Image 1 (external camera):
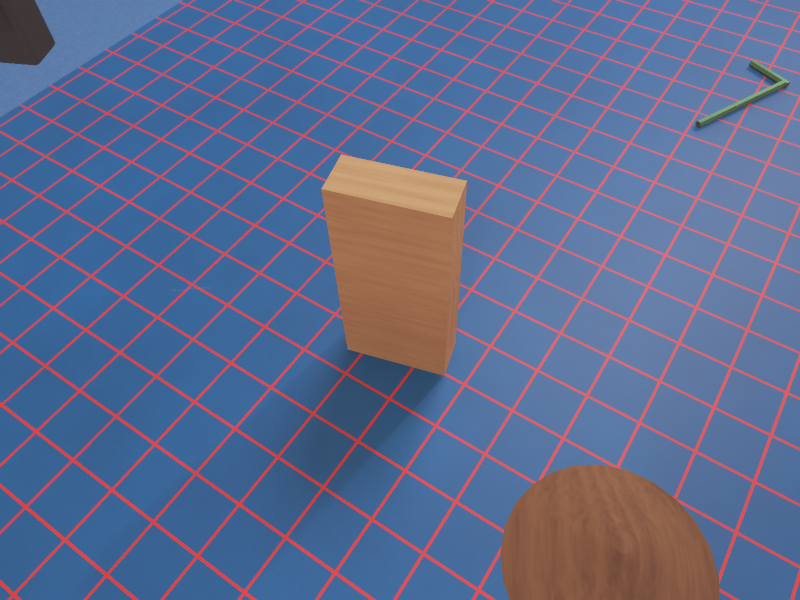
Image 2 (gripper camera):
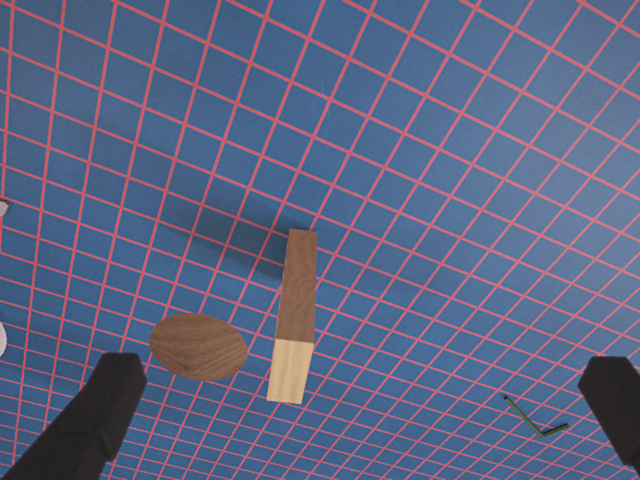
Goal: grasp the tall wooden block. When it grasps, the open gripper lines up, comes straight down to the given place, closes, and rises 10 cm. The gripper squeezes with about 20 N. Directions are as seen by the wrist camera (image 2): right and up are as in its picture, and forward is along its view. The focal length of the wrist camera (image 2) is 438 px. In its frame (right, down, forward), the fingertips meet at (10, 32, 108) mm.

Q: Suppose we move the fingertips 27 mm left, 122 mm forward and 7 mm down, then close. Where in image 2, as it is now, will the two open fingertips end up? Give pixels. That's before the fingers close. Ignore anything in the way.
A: (185, 313) and (391, 314)

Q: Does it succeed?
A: Yes
